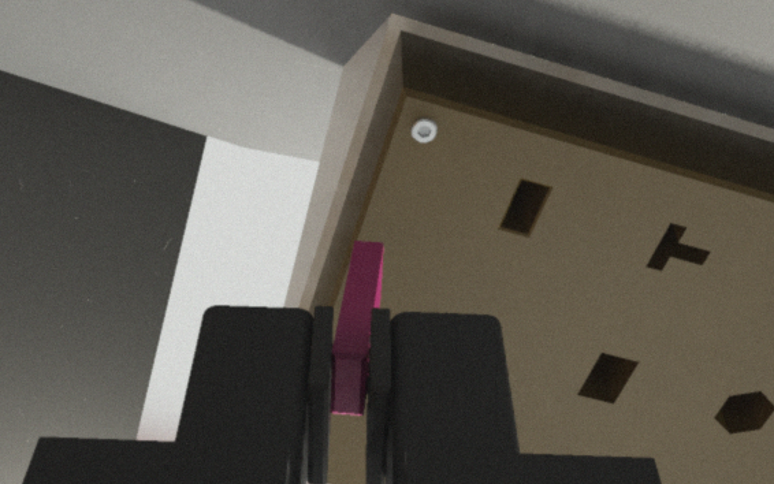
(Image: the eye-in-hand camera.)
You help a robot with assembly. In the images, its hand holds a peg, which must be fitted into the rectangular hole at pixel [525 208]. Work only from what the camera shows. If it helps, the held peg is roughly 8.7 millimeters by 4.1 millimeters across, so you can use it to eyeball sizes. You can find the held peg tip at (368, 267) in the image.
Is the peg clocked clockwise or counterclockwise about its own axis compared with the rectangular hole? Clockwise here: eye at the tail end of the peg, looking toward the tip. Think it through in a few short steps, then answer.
Across its tip, its midline runs from (357, 266) to (378, 268)
Matched to the rectangular hole, that would run from (358, 264) to (378, 270)
So it's rolled about 15° counterclockwise
Final answer: counterclockwise
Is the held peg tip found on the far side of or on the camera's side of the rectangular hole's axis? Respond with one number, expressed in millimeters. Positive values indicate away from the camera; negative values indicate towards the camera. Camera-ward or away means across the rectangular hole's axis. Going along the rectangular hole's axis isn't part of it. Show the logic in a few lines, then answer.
Tip at (368, 267), rectangular hole at (525, 208)
Gap along the axis ≈ 37.8 mm
Pushed straight in, it lands at (370, 143)
Its miss has a component of 83.5 px towards the camera
Scale that way ≈ 5.15 px/mm
Offset = 83.5 / 5.15 = 16.2 mm
Final answer: -16.2
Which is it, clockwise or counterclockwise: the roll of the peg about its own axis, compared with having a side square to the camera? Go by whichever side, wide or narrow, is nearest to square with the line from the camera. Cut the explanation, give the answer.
counterclockwise
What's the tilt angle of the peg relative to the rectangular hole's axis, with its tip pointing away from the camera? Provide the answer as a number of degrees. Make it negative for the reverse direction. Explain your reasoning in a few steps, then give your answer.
If it were straight, the peg would be seen about 34° from end-on
It's seen about 28° from end-on
Its tail end leans 34 - 28 = 6° towards the camera, so its tip points away from the camera
Final answer: 6
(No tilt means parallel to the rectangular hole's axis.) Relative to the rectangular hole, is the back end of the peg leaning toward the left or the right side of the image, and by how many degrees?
Toward the left side, 3 degrees
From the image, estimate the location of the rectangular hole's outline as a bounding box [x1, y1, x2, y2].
[500, 180, 550, 235]
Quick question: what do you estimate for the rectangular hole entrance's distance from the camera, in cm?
18.8 cm
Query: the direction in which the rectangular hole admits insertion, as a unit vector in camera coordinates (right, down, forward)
[0.02, -0.64, 0.77]
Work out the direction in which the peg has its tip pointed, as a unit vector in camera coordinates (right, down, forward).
[0.09, -0.56, 0.83]
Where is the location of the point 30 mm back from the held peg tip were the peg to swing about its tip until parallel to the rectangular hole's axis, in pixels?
(365, 407)
